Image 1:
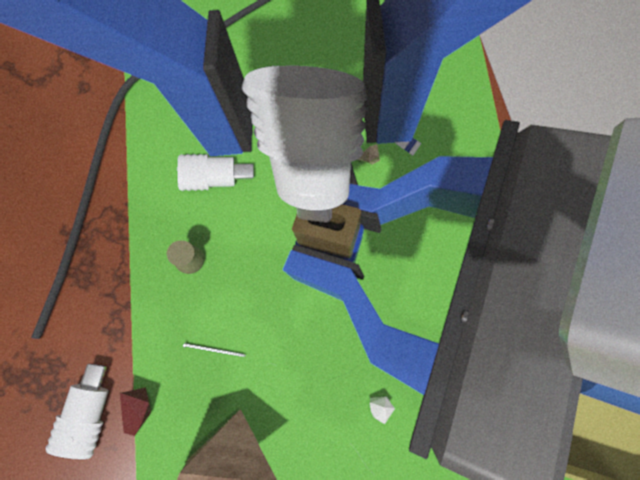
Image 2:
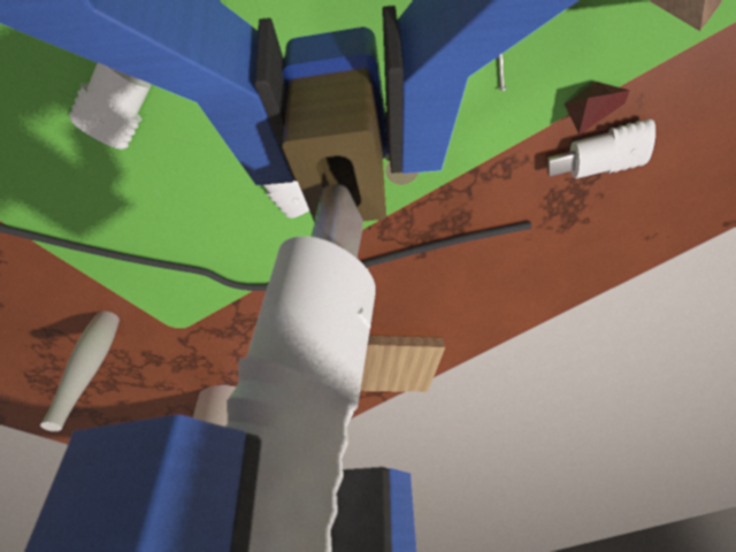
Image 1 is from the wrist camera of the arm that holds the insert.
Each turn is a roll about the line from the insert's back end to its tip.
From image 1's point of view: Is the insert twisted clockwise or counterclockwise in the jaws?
Clockwise

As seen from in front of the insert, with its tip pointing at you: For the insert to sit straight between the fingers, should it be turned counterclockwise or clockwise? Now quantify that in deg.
Clockwise, 10 degrees

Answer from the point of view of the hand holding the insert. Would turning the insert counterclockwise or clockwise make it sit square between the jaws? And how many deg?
Counterclockwise, 10 degrees

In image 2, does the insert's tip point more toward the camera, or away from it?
Away
